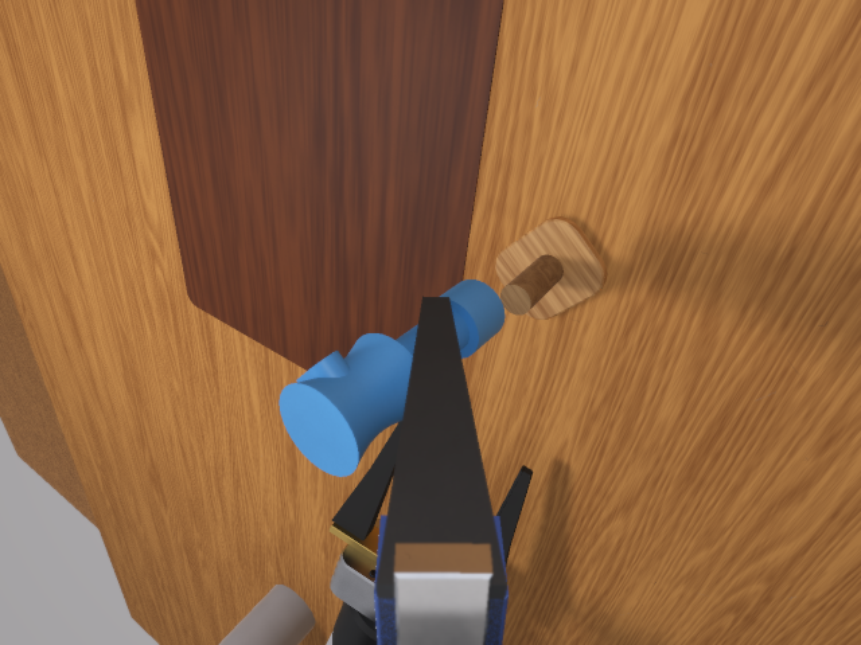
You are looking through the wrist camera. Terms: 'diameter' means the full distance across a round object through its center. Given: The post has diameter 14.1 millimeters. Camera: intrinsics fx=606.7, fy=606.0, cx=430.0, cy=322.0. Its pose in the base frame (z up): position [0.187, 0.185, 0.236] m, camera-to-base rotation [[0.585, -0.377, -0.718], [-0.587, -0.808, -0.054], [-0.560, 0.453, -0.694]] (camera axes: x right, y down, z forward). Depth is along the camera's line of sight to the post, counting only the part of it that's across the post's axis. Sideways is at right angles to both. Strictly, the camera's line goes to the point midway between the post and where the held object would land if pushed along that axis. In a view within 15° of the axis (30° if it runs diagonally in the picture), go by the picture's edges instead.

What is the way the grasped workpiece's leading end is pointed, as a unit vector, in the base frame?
[0.01, -0.04, -1.00]
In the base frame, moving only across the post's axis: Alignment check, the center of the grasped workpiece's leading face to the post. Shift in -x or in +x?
-x
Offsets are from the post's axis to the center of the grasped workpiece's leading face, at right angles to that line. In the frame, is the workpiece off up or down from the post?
up
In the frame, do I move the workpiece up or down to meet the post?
down
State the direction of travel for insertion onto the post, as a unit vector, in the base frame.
[0.00, 0.00, -1.00]
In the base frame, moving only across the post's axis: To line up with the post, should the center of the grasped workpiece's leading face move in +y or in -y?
-y
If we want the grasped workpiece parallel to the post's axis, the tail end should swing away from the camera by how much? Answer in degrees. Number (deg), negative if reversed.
0
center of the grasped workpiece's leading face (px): (477, 308)
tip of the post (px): (515, 300)
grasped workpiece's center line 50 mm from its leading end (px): (395, 371)
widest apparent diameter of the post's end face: 34 px
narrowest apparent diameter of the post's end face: 27 px
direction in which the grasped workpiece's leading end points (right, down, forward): [0.59, -0.42, 0.69]
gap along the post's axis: 25.3 mm
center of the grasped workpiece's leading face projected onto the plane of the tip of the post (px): (509, 281)
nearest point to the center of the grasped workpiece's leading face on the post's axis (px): (485, 328)
